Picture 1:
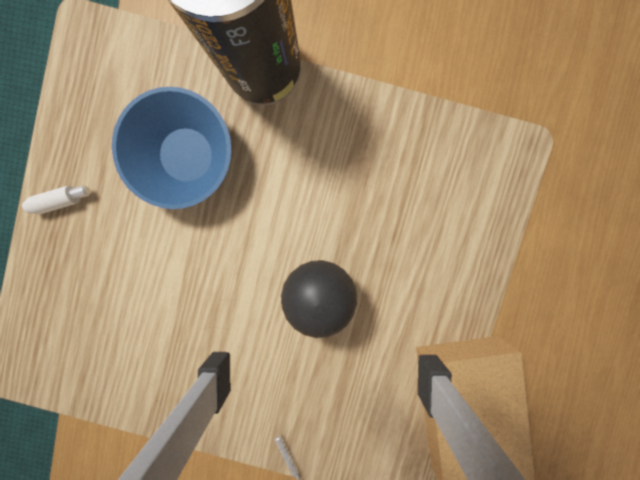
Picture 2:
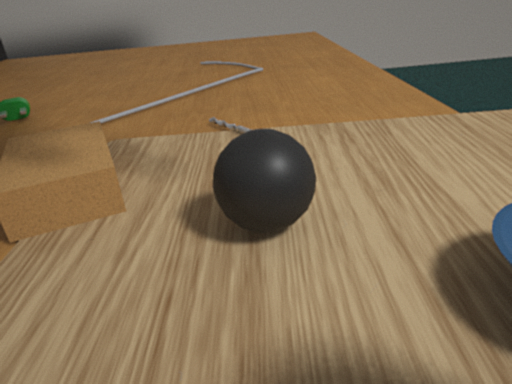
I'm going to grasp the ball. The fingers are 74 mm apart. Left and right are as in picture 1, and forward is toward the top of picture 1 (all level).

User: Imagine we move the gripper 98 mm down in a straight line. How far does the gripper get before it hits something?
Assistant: All the way
